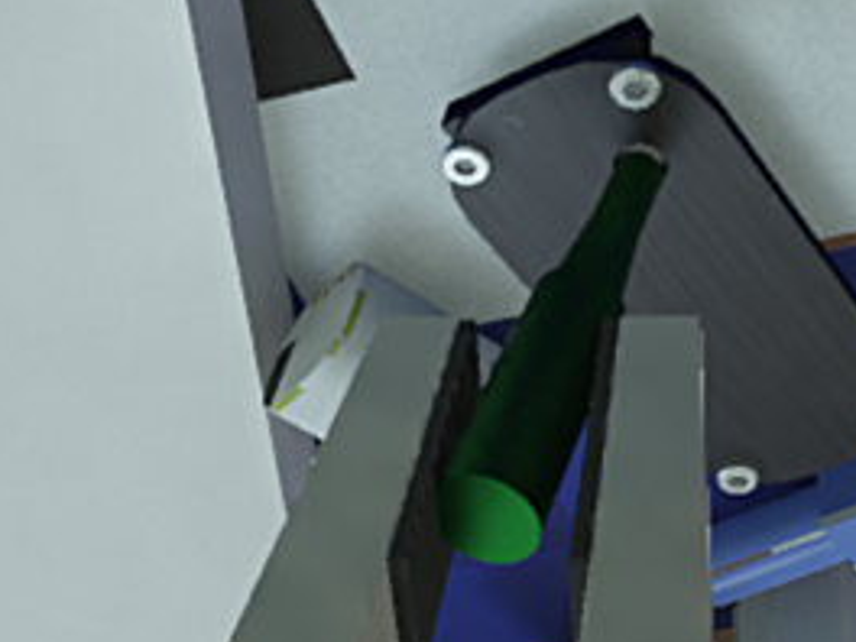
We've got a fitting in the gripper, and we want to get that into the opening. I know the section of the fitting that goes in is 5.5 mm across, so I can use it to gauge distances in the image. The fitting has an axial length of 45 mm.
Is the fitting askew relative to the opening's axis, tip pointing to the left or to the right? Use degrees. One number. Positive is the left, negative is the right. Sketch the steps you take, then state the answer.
Tip at (640, 170)
30 mm back along its center line: (547, 376)
If it were straight, that would be at (617, 406)
The difference has a component of 72.6 px to the left
At about 11.5 px/mm, that's 72.6 / 11.5 = 6.3 mm
Its rear end leans asin(6.3 / 30) = 12° that way, so its tip points to the right
Final answer: -12
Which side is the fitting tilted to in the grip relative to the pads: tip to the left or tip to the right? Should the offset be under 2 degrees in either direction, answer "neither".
right
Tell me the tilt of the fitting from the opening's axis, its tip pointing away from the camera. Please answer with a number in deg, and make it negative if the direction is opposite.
4
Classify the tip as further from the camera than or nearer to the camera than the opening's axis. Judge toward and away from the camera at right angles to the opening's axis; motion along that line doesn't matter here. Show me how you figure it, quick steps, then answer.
Tip at (640, 170), opening at (640, 167)
Gap along the axis ≈ 2.4 mm
Pushed straight in, it lands at (641, 156)
Its miss has a component of 11.2 px nearer to the camera
Scale that way ≈ 6.88 px/mm
Offset = 11.2 / 6.88 = 1.6 mm
Final answer: nearer
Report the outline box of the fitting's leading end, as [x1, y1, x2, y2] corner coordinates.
[616, 149, 664, 191]
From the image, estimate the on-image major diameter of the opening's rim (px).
56
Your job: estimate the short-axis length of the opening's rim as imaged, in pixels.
42
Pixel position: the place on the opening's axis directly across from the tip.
(639, 181)
